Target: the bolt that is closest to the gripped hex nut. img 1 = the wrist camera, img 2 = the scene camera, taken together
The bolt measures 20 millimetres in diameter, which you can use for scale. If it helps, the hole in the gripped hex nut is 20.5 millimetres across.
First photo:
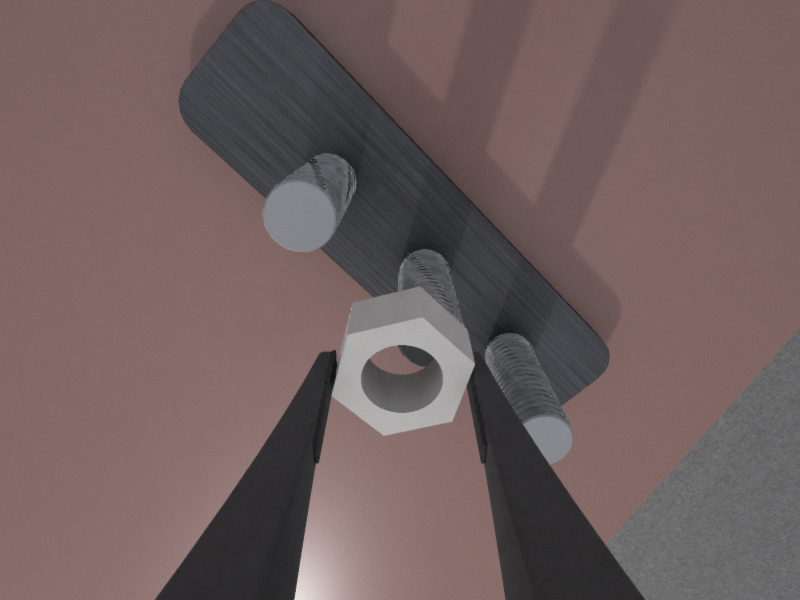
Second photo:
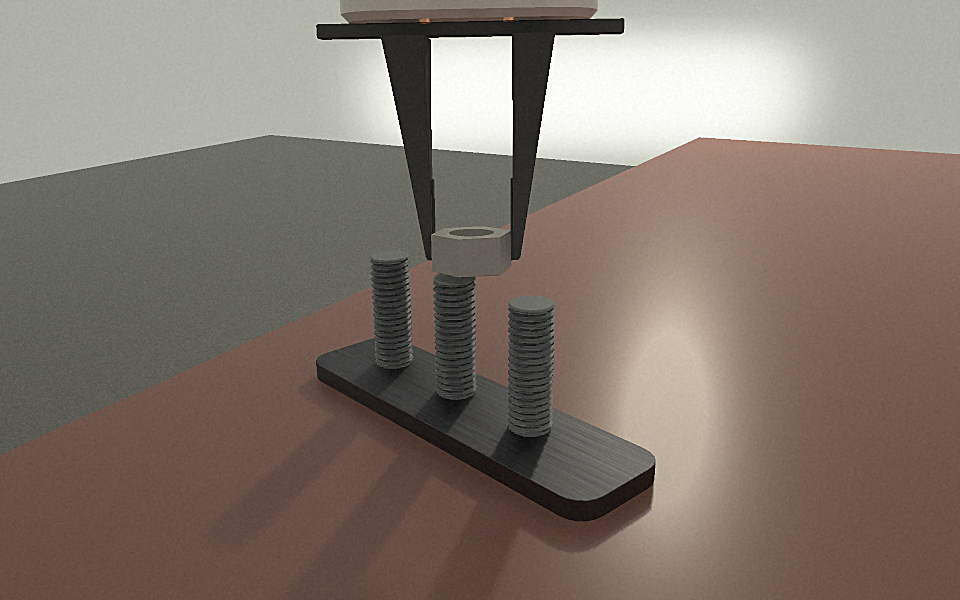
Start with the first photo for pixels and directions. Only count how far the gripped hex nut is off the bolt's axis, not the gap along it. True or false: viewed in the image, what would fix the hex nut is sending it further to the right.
True
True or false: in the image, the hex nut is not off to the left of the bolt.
False
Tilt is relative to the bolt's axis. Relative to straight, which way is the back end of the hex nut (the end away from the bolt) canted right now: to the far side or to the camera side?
Far side
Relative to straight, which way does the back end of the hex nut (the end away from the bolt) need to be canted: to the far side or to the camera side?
Camera side
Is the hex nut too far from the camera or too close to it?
Too close to the camera, by 0.7 mm.
